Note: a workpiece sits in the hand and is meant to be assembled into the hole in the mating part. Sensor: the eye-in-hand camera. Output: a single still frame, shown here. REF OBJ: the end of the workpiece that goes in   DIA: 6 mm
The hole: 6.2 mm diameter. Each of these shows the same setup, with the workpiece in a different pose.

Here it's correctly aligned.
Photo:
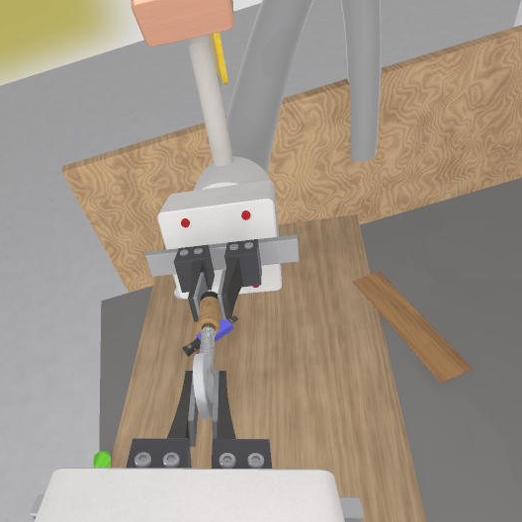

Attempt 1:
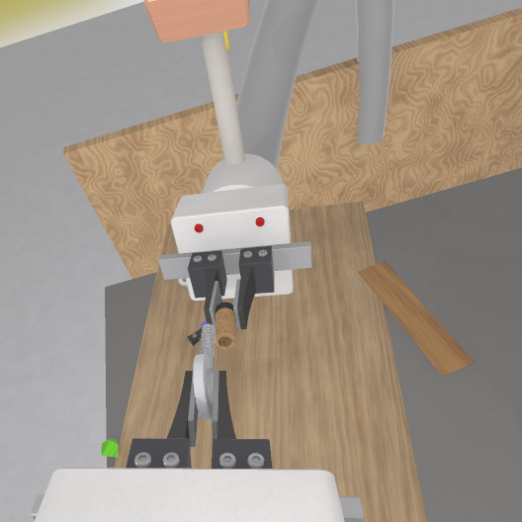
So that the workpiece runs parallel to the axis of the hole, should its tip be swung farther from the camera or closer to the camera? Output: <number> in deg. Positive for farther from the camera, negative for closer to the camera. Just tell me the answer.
0
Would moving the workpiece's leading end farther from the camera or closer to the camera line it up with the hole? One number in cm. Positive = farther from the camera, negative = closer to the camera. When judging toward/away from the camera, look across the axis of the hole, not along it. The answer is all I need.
0.82
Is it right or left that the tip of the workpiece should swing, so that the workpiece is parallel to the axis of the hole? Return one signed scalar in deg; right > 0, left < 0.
0
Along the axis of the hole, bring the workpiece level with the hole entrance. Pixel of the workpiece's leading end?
(208,327)
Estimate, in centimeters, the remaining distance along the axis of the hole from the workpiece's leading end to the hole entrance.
0.13 cm

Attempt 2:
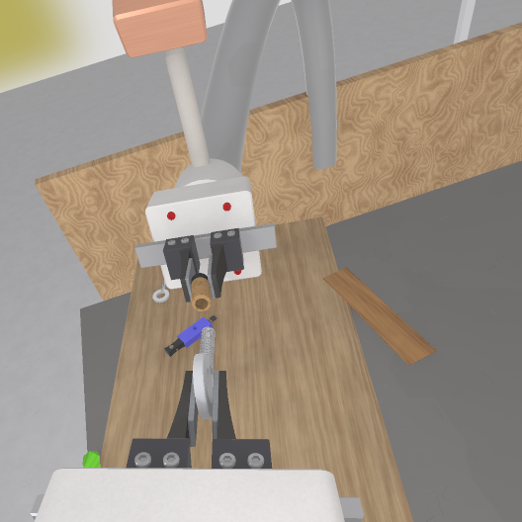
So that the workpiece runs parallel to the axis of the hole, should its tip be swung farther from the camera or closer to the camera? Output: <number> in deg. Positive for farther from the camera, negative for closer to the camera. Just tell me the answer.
2
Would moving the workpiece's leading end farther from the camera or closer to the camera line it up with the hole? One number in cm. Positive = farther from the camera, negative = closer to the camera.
0.08
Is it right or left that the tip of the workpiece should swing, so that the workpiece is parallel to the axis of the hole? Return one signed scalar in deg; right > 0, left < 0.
-5
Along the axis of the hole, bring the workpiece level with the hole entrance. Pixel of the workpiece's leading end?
(205,302)
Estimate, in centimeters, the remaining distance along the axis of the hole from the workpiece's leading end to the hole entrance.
2.51 cm

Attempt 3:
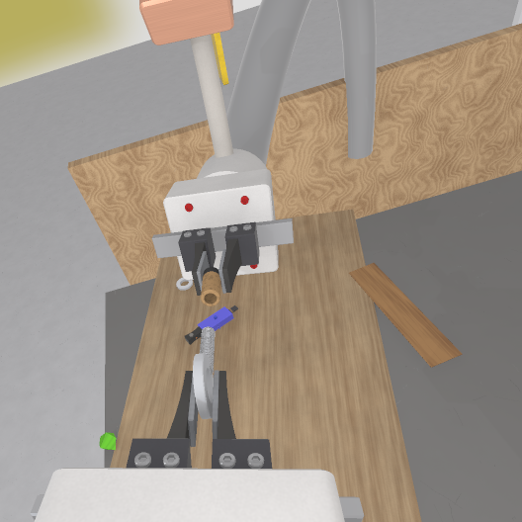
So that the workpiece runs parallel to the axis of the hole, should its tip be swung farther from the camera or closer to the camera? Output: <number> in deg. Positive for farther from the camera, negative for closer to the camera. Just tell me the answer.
0
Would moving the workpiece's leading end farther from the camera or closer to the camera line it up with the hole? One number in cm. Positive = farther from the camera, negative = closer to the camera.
0.00
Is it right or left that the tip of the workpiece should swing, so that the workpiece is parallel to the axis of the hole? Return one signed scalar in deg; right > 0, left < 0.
0
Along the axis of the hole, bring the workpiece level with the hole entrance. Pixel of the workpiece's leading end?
(210,298)
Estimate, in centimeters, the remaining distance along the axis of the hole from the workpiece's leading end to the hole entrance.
2.70 cm

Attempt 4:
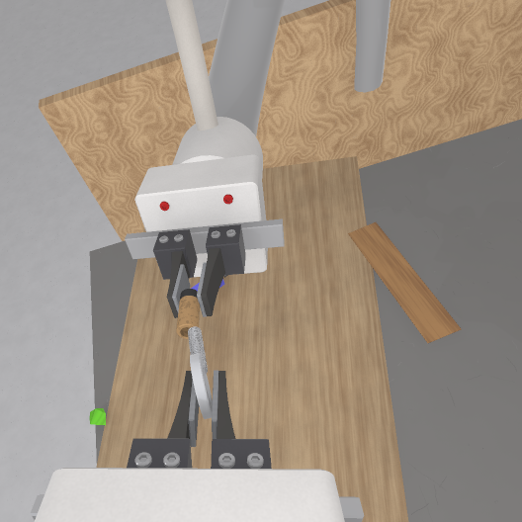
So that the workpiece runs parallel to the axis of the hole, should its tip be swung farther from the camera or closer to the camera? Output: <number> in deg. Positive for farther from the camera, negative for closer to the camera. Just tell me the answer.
-10
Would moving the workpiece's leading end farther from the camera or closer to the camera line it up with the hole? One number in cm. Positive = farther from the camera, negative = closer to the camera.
0.15
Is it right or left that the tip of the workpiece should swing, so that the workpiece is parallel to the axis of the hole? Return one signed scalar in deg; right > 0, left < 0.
7
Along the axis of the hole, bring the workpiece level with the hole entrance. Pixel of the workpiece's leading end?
(194,330)
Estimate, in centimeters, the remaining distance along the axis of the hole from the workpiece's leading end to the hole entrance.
0.07 cm
